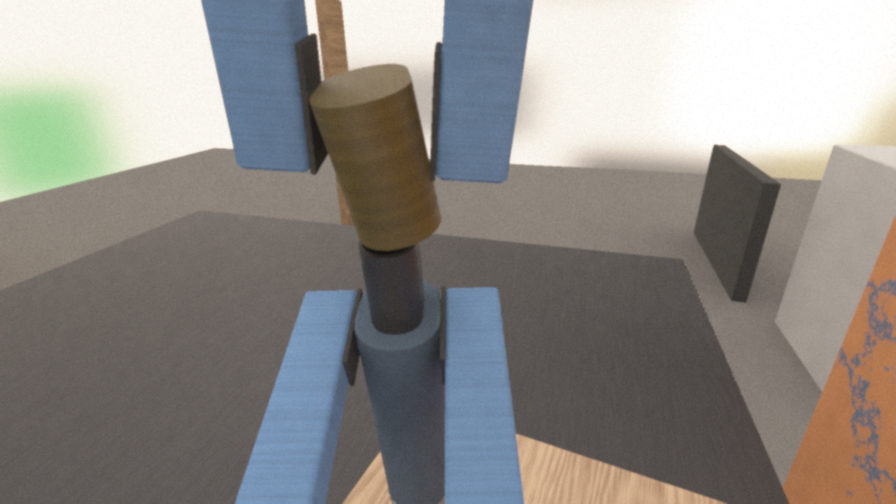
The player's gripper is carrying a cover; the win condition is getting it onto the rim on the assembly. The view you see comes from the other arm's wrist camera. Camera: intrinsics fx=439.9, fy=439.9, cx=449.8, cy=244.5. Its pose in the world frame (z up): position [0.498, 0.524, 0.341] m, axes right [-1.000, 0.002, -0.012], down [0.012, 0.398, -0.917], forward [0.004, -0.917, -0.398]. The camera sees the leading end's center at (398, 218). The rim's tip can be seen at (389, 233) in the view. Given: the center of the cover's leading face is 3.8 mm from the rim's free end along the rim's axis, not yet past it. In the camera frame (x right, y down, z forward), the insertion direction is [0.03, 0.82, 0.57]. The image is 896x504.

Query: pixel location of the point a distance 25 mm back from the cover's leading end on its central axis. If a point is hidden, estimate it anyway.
(363, 92)
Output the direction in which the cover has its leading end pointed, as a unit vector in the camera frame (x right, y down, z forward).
[0.17, 0.79, 0.59]
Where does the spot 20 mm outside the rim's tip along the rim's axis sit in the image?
(377, 139)
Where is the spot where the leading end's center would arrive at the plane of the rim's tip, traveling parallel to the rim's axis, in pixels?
(400, 233)
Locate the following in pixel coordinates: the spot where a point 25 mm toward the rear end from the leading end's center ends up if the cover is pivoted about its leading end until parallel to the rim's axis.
(384, 89)
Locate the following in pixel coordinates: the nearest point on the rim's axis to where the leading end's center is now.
(387, 217)
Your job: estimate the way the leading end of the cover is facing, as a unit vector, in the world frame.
[-0.16, -0.23, -0.96]
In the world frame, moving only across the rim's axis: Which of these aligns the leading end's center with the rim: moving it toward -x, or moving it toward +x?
+x
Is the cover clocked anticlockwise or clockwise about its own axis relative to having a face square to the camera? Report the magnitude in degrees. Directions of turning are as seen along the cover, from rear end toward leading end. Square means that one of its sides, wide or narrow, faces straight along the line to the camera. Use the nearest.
clockwise, 4°
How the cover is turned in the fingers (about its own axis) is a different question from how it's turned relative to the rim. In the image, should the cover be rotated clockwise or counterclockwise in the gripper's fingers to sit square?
clockwise
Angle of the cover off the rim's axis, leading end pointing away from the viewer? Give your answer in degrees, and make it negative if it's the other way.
0
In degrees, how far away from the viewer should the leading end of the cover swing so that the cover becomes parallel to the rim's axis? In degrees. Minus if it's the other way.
0
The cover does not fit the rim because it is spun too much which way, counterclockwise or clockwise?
counterclockwise
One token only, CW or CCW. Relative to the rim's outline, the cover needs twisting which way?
CW
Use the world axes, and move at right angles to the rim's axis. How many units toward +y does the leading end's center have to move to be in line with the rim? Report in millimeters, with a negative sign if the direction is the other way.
-0.2
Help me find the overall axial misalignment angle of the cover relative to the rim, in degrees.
8°
